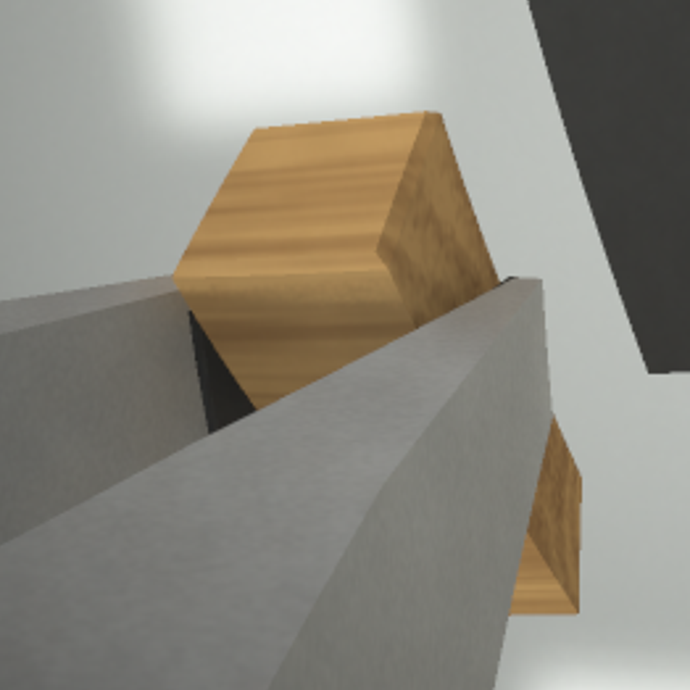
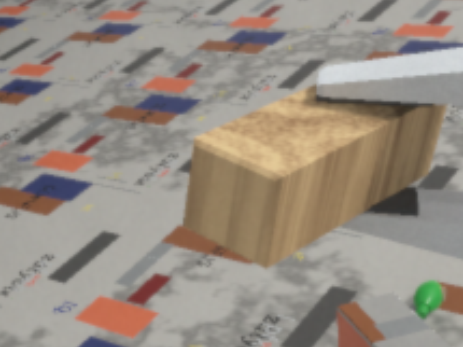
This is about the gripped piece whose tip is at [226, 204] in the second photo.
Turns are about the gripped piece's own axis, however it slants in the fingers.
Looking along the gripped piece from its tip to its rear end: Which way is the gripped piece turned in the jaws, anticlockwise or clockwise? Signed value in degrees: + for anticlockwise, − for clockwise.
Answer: -8
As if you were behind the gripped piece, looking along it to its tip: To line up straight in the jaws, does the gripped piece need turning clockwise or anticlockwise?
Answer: clockwise
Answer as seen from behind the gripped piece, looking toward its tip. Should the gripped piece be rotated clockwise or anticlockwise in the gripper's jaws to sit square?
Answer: clockwise
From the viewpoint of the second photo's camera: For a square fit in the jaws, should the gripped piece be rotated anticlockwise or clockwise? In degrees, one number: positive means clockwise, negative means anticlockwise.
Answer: -8
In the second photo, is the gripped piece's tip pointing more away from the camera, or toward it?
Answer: toward
